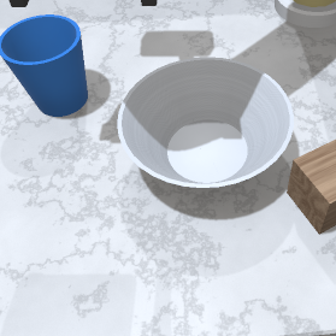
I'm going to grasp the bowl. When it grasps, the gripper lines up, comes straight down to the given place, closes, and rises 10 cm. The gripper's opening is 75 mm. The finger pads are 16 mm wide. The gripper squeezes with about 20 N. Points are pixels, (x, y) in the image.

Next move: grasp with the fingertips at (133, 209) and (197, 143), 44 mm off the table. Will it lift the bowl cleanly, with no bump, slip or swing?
No.
